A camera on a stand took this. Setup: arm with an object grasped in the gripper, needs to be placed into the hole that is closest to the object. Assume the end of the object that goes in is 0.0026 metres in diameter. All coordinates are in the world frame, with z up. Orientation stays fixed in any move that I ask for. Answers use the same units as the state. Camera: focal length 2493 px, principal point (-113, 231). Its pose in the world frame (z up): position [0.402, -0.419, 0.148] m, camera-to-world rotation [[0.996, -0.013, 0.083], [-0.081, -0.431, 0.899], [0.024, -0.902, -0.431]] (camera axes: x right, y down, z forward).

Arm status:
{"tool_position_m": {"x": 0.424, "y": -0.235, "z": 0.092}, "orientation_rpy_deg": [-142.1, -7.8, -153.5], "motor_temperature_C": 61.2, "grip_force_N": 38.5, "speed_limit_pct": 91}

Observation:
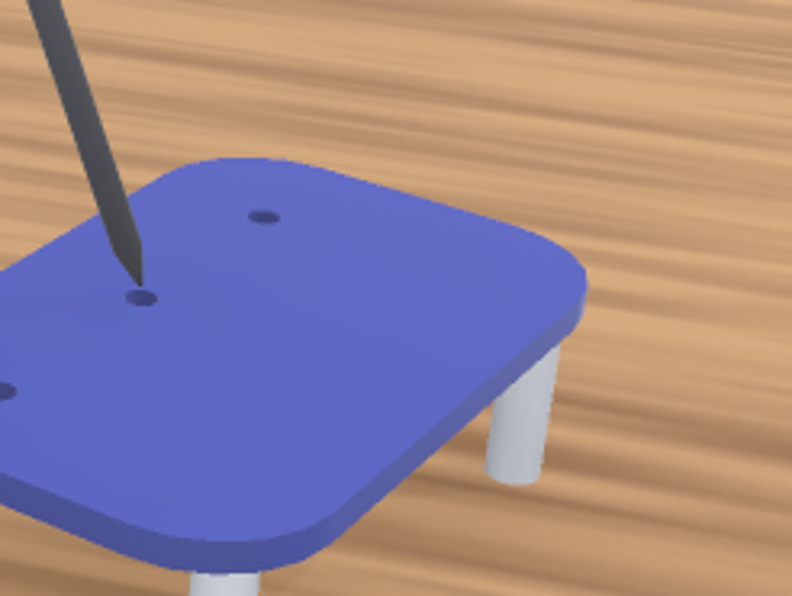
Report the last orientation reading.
[-142.1, -7.8, -153.5]
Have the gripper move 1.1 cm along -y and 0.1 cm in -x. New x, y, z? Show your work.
Now at {"x": 0.424, "y": -0.235, "z": 0.092}
Move by {"x": -0.001, "y": -0.011, "z": 0.000}
x: 0.424 - 0.001 = 0.423
y: -0.235 - 0.011 = -0.246
z: 0.092 + 0.000 = 0.092
Answer: {"x": 0.423, "y": -0.246, "z": 0.092}
